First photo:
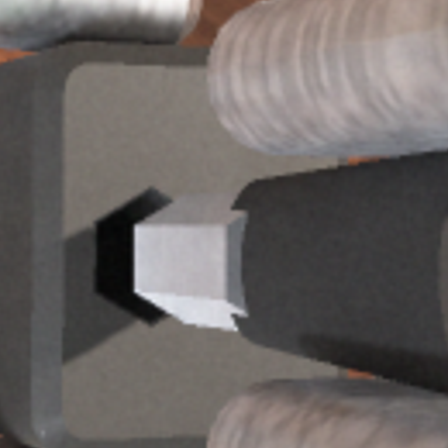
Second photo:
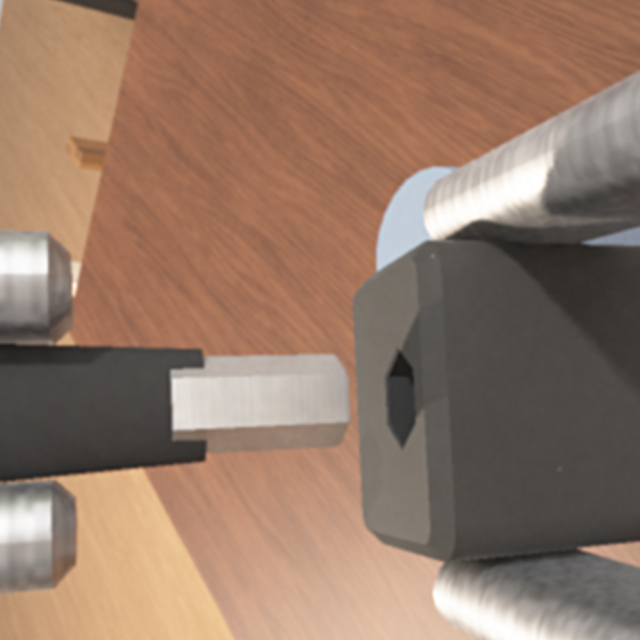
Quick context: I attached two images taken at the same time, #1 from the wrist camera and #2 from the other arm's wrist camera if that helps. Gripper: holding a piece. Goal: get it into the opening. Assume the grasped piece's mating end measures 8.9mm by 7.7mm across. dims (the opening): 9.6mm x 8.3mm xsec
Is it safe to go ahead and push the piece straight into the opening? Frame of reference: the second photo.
Yes. It's lined up and straight, so guide it straight in.
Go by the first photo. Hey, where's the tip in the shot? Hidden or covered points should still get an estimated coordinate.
(183, 258)
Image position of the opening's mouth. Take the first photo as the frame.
(151, 256)
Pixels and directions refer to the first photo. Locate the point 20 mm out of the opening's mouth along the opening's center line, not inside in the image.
(269, 262)
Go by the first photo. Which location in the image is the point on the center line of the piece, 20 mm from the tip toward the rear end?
(314, 264)
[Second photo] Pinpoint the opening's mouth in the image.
(399, 398)
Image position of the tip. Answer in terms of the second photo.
(339, 400)
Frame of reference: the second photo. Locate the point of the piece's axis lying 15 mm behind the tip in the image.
(178, 406)
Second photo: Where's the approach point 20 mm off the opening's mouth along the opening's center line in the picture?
(192, 405)
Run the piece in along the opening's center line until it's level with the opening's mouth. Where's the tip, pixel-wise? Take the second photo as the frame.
(399, 398)
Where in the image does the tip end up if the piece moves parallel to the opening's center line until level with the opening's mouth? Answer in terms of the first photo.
(151, 256)
